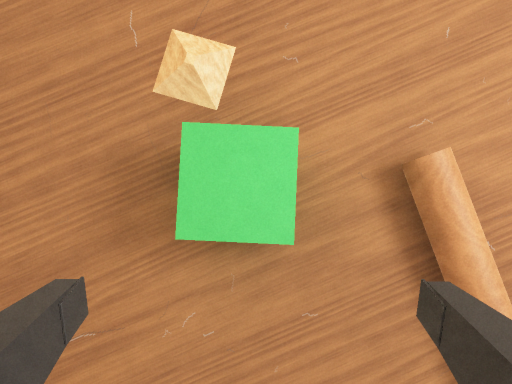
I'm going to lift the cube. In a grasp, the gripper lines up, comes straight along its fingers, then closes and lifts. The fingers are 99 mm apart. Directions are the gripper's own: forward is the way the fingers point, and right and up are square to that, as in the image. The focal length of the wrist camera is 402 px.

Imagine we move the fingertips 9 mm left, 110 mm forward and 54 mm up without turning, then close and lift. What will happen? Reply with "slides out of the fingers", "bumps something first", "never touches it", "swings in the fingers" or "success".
never touches it

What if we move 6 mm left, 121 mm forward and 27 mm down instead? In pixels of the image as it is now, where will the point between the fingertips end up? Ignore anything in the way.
(244, 228)

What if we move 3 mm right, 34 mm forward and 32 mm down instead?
(259, 320)
